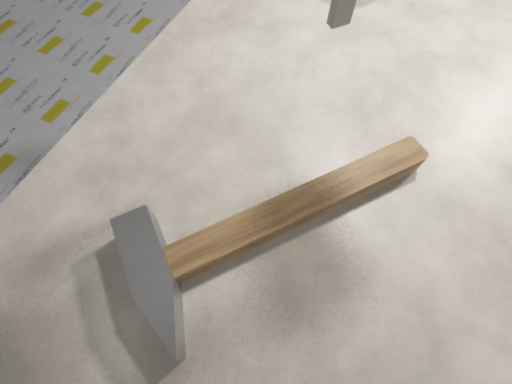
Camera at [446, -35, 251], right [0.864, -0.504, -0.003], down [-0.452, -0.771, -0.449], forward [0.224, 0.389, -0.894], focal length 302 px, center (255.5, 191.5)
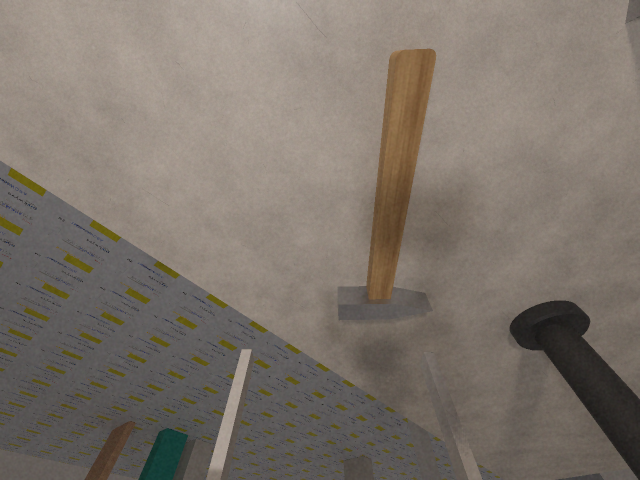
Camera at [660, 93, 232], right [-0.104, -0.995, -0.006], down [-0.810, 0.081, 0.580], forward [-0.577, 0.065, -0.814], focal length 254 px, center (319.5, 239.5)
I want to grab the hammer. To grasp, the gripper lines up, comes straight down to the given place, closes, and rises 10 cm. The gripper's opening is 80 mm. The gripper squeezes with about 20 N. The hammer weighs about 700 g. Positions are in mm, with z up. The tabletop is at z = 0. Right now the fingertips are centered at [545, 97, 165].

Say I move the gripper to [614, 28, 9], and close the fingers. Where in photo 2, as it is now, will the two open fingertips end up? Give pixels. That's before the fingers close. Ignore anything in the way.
[358, 116] and [457, 118]

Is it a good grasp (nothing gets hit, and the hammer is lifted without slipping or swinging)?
No.
